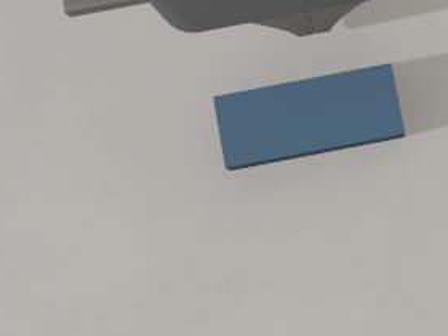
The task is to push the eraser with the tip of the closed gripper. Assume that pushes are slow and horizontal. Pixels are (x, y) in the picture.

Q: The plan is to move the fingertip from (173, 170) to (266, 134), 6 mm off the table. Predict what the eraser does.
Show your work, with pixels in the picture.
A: In the picture, it goes mostly right.
The center of mass is at (310, 117).
The push's line passes through the center of mass.
Pushing right, through the center of mass, slides it with almost no turn.
Answer: It slides along with almost no turn.
